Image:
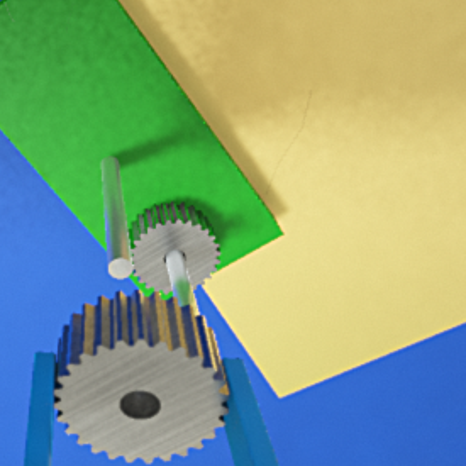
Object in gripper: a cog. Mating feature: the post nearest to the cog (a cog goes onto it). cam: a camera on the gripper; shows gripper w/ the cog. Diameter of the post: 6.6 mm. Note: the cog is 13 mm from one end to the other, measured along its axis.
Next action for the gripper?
Swing the cog's tail end 2.3 deg right, pivoting on its leading end. Move the cog 1.6 mm left and 4.3 mm away from the camera. Then slide it straight on.
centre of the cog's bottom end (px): (136, 351)
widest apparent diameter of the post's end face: 25 px
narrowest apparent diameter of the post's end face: 20 px
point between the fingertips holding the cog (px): (136, 371)
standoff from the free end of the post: 32.5 mm
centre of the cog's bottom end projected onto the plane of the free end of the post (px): (125, 254)
